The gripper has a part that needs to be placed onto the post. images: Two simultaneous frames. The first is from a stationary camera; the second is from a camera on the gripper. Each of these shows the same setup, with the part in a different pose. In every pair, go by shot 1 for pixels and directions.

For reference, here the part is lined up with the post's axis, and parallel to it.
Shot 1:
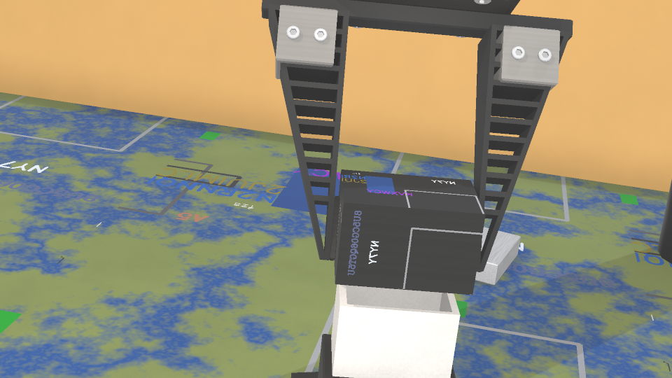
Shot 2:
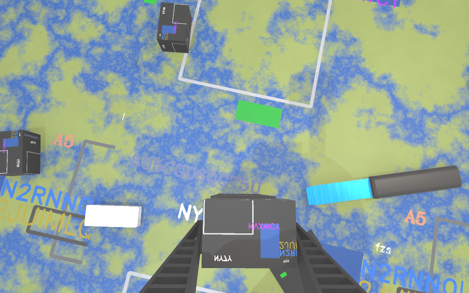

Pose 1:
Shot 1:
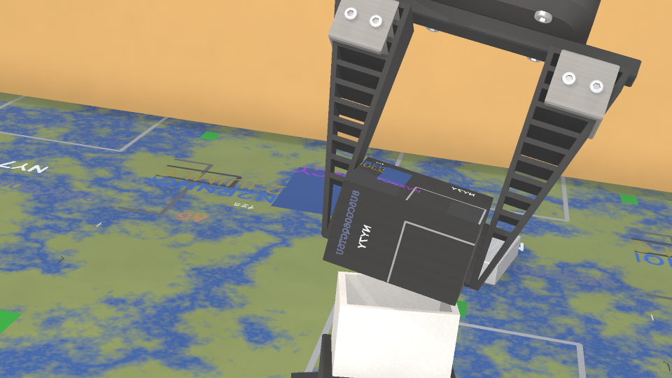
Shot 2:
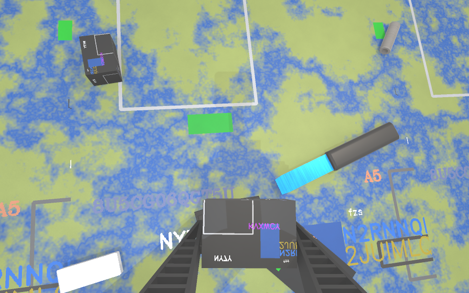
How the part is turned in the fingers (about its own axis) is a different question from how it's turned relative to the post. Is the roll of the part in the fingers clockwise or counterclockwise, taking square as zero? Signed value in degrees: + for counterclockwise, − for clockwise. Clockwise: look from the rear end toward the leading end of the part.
0

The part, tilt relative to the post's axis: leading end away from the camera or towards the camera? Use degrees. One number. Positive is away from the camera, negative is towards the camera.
-2

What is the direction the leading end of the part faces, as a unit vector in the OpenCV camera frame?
[-0.24, 0.91, 0.33]

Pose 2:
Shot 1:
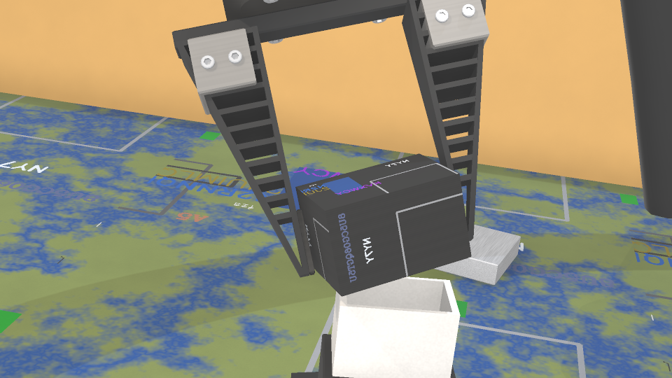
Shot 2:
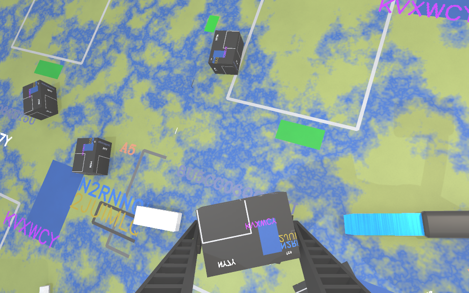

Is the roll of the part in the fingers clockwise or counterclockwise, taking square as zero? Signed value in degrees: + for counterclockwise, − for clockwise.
11

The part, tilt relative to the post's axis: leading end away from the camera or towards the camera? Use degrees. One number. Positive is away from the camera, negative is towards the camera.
-1

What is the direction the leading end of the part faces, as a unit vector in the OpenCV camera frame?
[0.17, 0.94, 0.30]
